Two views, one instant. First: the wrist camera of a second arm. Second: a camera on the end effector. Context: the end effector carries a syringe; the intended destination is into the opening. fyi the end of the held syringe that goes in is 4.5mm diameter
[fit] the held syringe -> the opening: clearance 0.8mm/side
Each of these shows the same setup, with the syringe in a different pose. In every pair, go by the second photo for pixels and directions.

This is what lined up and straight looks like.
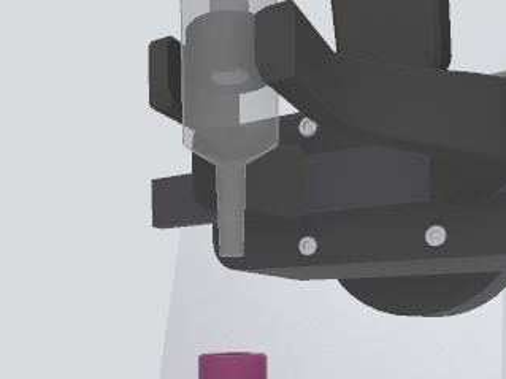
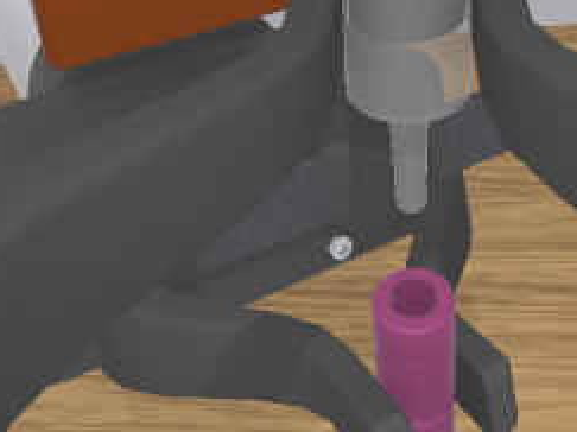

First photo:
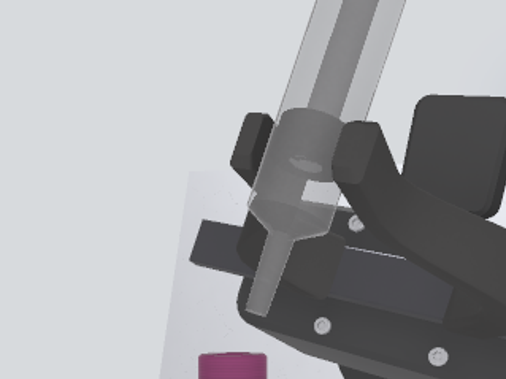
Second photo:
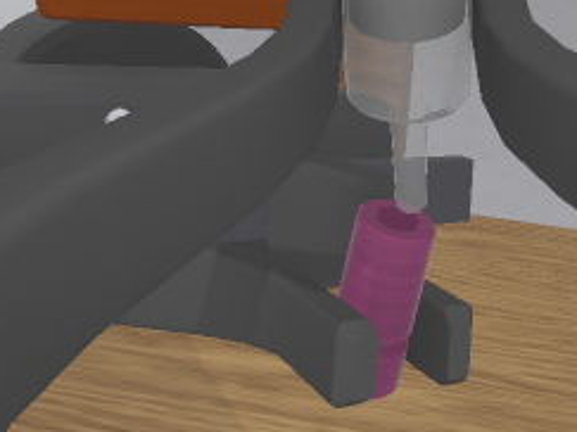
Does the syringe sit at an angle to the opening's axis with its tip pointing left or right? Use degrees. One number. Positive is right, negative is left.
12
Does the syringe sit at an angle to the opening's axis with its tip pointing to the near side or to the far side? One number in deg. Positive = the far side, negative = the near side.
16
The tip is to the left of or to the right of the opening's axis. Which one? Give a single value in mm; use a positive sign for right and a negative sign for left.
1.2
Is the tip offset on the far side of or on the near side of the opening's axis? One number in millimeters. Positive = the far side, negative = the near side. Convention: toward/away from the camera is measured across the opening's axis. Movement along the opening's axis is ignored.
-7.9

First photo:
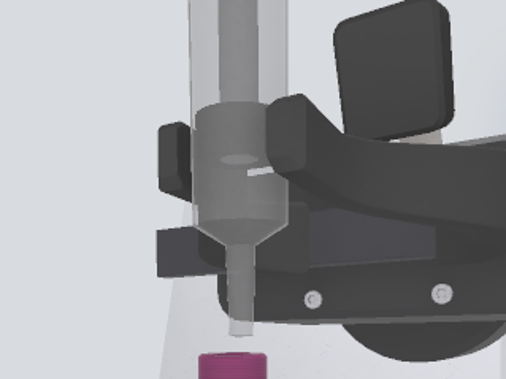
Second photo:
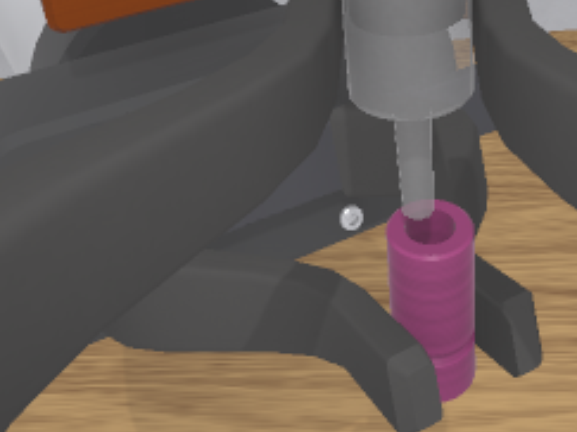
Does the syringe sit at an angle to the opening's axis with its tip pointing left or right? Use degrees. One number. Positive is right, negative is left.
1
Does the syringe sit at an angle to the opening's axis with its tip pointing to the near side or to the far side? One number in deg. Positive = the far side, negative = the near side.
-2
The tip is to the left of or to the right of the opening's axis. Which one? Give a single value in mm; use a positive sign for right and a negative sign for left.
-1.4
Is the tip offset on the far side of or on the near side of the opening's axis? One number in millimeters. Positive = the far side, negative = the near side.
-0.4
